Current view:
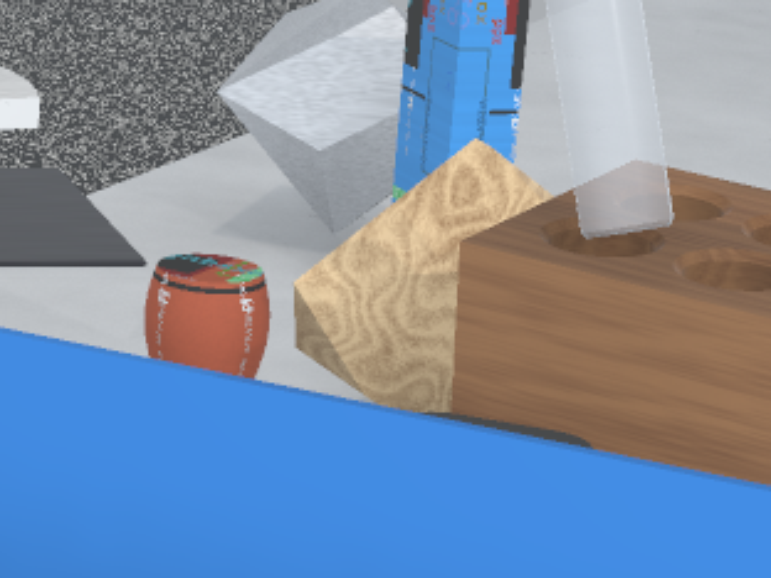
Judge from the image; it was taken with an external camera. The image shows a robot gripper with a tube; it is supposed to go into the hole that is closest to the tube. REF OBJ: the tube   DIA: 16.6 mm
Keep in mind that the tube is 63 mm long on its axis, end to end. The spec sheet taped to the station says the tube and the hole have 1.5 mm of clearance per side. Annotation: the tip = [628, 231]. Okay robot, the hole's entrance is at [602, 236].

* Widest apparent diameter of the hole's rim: 108 px
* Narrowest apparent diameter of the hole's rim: 34 px
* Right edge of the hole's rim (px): [656, 240]
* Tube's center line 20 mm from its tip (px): [611, 118]
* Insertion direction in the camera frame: [-0.07, 0.88, 0.46]
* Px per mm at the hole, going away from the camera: 1.7
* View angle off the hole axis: 72.1°
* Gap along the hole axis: 3 mm
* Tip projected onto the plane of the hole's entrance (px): [626, 247]
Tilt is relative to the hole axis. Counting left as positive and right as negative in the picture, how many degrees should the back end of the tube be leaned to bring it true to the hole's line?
-13.2°
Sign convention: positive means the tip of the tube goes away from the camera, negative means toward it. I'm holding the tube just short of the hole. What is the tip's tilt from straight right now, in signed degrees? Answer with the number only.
-16.7
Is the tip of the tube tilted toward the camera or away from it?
toward
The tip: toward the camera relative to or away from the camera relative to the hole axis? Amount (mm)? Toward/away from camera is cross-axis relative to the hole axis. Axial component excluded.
5 mm toward
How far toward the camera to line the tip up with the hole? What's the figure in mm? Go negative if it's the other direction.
-5
